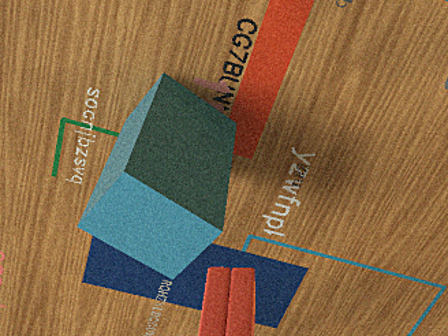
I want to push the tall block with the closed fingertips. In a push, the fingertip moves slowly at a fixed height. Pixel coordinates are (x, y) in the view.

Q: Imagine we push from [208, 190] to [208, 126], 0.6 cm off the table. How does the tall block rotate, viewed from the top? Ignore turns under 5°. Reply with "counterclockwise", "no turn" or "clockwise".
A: counterclockwise
